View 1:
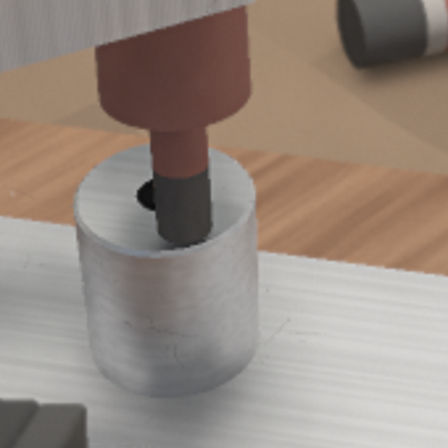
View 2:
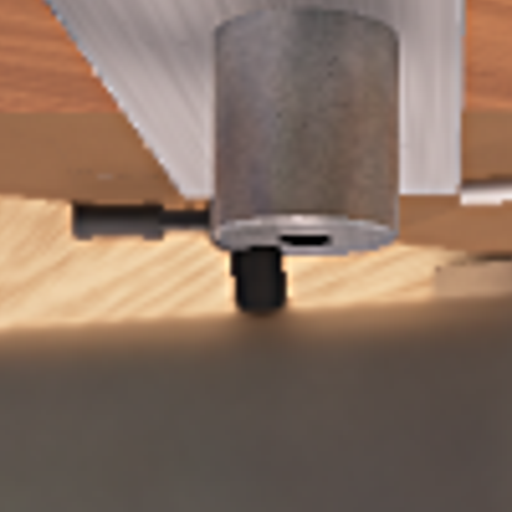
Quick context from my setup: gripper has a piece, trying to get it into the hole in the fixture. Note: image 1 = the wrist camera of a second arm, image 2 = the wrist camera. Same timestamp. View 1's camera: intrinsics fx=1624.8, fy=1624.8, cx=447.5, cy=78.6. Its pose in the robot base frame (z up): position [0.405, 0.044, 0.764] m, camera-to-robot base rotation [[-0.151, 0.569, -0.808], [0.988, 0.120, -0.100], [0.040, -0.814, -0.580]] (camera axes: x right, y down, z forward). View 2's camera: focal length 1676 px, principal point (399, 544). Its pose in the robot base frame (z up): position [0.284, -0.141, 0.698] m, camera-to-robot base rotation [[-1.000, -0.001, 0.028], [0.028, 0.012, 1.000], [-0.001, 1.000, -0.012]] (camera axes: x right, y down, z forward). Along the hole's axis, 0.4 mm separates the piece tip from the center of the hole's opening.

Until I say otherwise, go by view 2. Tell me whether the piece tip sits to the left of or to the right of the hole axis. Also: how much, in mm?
4.3 mm left
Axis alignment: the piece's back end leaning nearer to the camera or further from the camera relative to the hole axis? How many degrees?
2.6 degrees nearer
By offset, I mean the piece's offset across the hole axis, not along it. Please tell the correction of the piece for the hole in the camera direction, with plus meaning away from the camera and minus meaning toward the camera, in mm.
-3.7 mm
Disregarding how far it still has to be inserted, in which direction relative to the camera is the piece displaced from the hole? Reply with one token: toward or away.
away
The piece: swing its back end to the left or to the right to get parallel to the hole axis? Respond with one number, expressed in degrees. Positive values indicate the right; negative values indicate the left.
-5.8
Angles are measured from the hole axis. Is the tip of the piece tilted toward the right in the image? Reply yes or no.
no
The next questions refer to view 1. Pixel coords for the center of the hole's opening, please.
(164, 194)
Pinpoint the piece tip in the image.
(185, 228)
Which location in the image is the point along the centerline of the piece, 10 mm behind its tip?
(178, 130)
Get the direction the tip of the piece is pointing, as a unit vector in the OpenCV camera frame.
[-0.02, 0.87, 0.49]
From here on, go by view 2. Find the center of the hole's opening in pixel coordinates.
(305, 240)
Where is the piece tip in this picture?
(256, 251)
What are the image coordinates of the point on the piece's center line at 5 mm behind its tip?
(261, 306)
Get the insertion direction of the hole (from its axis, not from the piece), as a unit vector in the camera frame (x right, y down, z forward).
[0.00, -1.00, 0.01]
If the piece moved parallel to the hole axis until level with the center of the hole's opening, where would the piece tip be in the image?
(256, 247)
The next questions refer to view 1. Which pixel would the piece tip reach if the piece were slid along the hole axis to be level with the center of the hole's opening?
(185, 232)
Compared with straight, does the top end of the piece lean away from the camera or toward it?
away
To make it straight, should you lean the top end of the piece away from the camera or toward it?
toward
